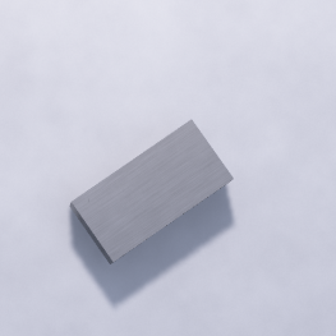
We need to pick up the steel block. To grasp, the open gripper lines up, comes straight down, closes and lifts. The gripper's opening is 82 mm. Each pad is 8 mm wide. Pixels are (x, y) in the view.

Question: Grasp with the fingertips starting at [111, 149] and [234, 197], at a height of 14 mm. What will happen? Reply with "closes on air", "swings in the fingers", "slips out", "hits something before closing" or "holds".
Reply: swings in the fingers
